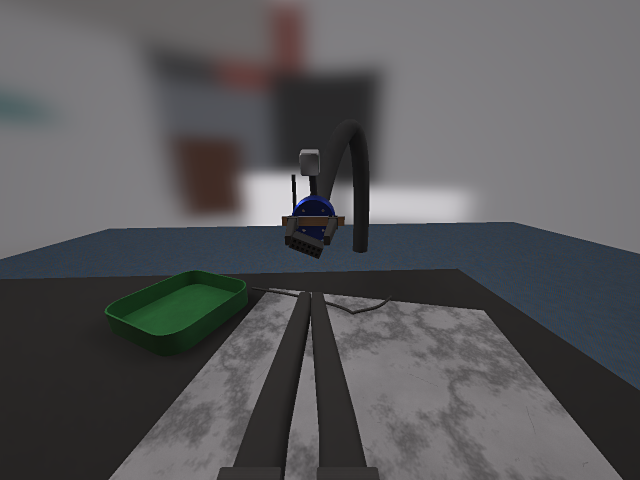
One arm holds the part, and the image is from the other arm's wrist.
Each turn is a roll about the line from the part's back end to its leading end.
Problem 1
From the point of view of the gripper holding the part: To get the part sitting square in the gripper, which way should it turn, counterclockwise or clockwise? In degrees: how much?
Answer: 23° clockwise

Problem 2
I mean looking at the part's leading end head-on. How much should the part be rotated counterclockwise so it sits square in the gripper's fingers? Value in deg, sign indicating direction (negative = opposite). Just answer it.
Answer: 23

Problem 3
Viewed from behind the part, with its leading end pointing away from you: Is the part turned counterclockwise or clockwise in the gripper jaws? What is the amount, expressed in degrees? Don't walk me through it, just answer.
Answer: 23° counterclockwise

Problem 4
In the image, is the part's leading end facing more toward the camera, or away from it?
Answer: Toward

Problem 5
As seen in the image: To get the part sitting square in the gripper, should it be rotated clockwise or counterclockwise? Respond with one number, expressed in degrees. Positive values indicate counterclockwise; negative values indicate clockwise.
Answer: 23
